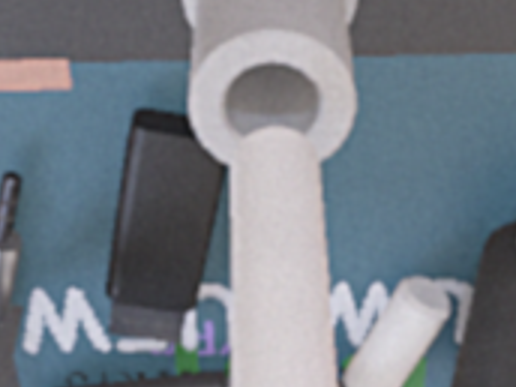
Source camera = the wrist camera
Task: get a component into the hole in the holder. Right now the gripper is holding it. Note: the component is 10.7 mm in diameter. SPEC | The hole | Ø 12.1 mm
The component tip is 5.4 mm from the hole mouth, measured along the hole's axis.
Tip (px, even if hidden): (274, 157)
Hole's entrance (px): (272, 108)
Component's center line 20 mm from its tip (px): (279, 267)
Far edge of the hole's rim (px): (273, 148)
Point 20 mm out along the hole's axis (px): (274, 204)
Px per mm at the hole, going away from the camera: 7.0
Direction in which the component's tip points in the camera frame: [-0.02, -0.75, 0.66]
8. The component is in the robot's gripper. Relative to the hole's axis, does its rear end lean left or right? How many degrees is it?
1° right
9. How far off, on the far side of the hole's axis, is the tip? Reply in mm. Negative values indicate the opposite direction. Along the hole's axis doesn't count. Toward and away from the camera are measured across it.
3.6
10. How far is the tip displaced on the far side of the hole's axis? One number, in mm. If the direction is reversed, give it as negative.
3.6
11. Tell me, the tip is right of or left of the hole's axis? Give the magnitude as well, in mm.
0.1 mm right
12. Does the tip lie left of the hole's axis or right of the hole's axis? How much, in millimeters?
0.1 mm right
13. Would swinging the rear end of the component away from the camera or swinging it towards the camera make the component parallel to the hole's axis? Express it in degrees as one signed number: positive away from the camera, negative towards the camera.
-3
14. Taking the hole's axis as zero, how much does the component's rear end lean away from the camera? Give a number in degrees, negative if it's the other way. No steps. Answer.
3
